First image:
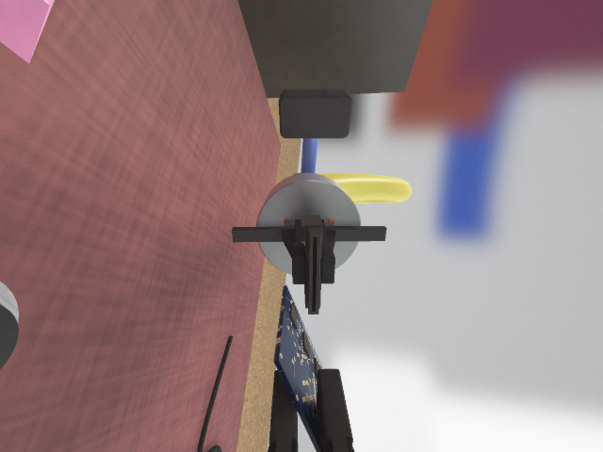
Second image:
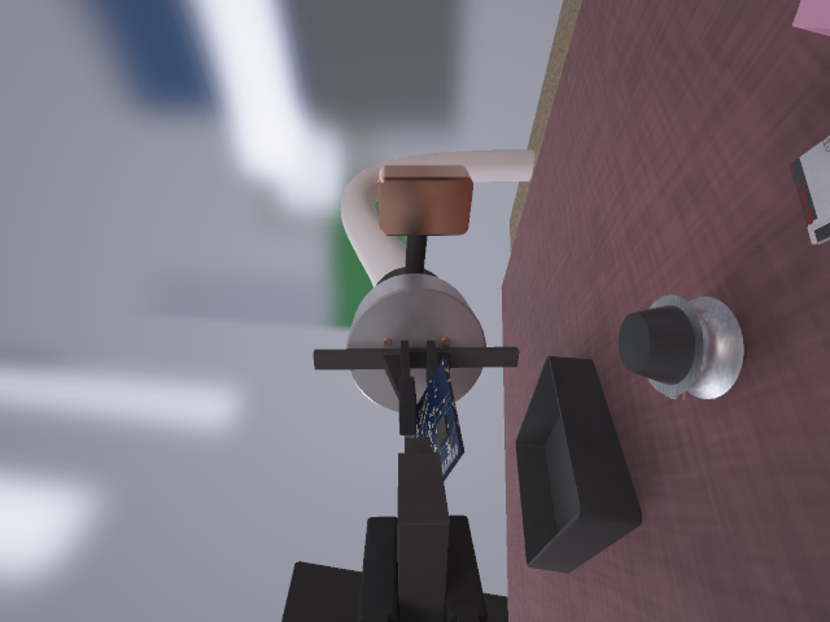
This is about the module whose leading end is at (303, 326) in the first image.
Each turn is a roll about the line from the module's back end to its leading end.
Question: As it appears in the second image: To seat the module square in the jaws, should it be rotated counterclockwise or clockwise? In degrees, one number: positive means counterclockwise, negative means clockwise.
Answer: 21
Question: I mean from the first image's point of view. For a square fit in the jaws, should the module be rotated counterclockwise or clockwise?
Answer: clockwise
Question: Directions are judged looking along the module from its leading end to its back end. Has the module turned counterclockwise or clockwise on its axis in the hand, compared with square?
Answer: clockwise
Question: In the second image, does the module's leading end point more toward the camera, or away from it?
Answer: toward
